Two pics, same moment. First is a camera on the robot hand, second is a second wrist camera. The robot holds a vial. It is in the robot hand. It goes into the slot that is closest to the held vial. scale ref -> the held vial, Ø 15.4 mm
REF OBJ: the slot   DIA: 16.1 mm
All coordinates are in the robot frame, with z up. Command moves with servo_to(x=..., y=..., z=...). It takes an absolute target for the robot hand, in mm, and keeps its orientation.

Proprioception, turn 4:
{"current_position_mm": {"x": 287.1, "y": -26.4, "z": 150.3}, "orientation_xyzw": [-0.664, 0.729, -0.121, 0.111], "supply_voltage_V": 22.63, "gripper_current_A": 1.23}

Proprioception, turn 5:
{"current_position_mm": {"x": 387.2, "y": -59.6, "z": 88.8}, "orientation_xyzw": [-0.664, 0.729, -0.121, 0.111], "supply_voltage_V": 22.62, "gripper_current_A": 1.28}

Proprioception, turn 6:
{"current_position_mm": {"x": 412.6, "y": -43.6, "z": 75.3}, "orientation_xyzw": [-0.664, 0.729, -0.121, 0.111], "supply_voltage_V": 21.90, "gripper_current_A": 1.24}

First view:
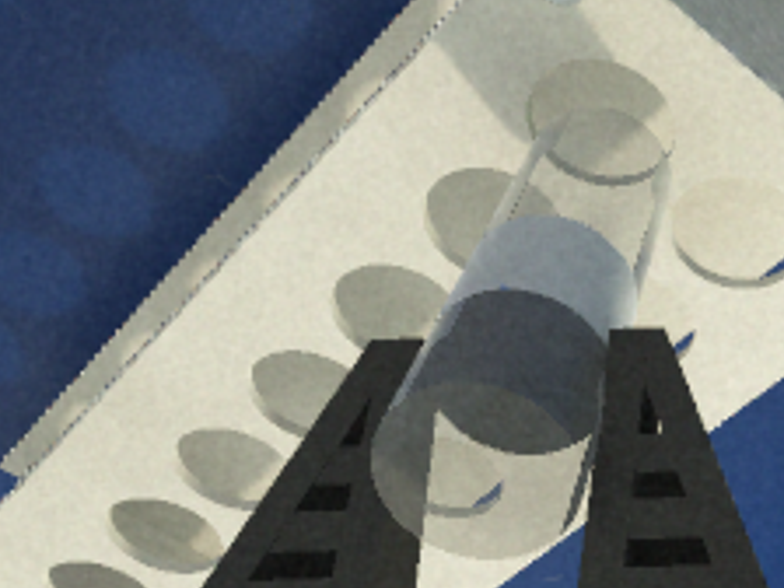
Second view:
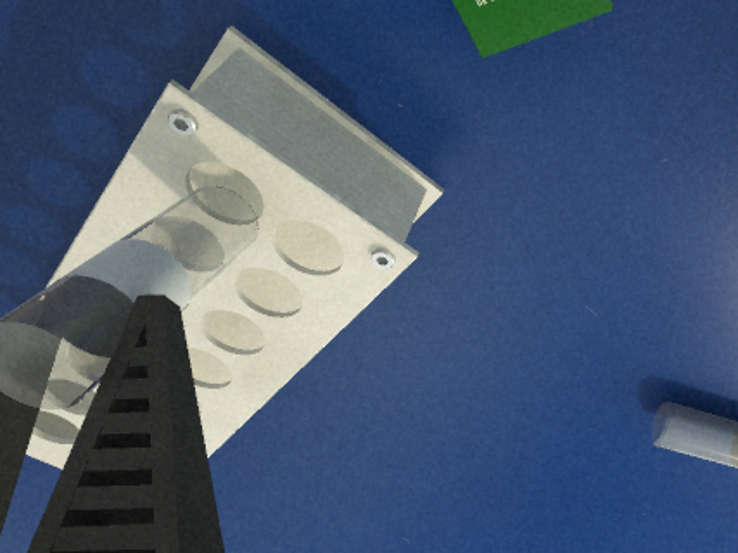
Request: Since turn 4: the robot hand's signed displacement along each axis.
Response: {"x": 125.5, "y": -17.2, "z": -75.0}
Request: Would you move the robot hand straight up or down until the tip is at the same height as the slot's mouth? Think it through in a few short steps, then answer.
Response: Now at {"x": 412.6, "y": -43.6, "z": 75.3}
Move by {"x": 0.0, "y": 0.0, "z": -4.3}
x: 412.6 + 0.0 = 412.6
y: -43.6 + 0.0 = -43.6
z: 75.3 - 4.3 = 71.0
Answer: servo_to(x=412.6, y=-43.6, z=71.0)
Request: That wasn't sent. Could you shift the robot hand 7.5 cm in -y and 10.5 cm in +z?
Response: servo_to(x=412.6, y=-118.6, z=180.3)
